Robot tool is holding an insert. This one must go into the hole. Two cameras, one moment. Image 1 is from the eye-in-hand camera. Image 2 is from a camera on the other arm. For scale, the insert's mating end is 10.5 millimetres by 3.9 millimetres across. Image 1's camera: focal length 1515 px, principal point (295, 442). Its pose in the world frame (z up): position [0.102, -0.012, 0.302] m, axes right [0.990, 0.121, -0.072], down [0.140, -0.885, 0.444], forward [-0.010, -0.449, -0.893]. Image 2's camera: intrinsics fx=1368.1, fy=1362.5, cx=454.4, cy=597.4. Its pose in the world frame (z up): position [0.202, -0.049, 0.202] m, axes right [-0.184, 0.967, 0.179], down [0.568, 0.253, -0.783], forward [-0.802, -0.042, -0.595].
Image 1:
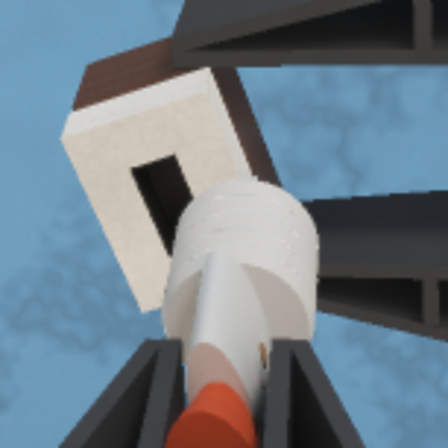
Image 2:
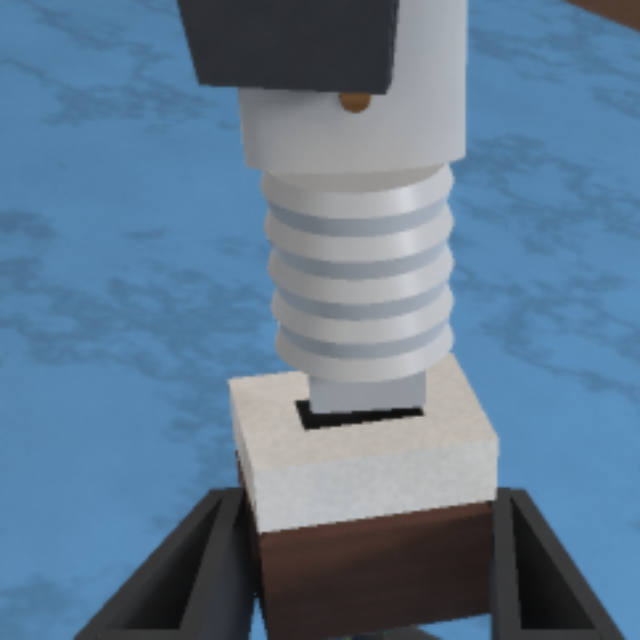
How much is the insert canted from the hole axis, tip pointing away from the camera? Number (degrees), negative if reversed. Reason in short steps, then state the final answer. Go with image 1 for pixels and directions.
If it were straight, the insert would be seen about 27° from end-on
It's seen about 28° from end-on
Its rear end leans 28 - 27 = 1° further from the camera, so its tip points nearer to the camera
=> -1
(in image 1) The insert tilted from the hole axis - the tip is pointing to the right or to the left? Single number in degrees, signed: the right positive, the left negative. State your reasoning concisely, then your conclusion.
Tip at (250, 218)
30 mm back along its center line: (232, 367)
If it were straight, that would be at (235, 362)
The difference has a component of 2.4 px to the left
At about 10.43 px/mm, that's 2.4 / 10.43 = 0.2 mm
Its rear end leans asin(0.2 / 30) = 0° that way
=> 0
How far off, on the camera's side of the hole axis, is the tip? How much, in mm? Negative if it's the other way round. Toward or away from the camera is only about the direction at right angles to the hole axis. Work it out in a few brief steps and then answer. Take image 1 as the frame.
Image 1: tip at (250, 218), hole at (172, 207)
Image 2: tip at (367, 400), hole at (359, 408)
Let g be the gap along the axis, d the offset away from image 1's camera, and s the offset to the right in image 1
s ≈ 9.0 mm
In image 1 it looks -0.6 mm out along the axis: 0.46 g + 0.89 d - 0.05 s = -0.6
In image 2 it looks 0.7 mm out along the axis: 0.85 g + 0.16 d - 0.5 s = 0.7
Solving: g = 6.8 mm, d = -3.7 mm
=> +3.7
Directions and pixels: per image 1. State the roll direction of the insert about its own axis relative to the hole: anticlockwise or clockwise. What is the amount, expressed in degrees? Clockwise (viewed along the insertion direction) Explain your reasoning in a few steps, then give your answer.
Across its tip, its midline runs from (234, 221) to (266, 215)
Matched to the hole, that would run from (234, 223) to (265, 213)
So it's rolled about 8° clockwise
=> clockwise, 8°
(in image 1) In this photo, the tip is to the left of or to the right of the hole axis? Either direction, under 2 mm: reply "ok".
right
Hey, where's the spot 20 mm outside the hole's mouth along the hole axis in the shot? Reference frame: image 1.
(155, 293)
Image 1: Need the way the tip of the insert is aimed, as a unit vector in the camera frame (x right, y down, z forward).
[0.03, -0.60, 0.80]
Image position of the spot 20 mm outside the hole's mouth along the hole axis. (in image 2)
(353, 220)
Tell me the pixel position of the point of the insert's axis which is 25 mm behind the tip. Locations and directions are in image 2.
(354, 131)
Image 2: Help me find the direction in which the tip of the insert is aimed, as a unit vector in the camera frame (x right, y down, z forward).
[0.00, 0.78, 0.63]
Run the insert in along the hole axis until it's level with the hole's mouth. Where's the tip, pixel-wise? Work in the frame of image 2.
(368, 461)
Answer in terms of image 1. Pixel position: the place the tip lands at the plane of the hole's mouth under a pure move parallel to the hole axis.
(253, 191)
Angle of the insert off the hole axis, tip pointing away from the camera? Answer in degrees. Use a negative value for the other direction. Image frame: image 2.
-1
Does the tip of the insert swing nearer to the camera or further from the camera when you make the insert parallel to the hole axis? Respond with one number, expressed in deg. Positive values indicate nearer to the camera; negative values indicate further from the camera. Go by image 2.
-1
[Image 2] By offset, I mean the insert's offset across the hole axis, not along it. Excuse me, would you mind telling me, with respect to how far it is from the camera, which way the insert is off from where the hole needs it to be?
Too near the camera
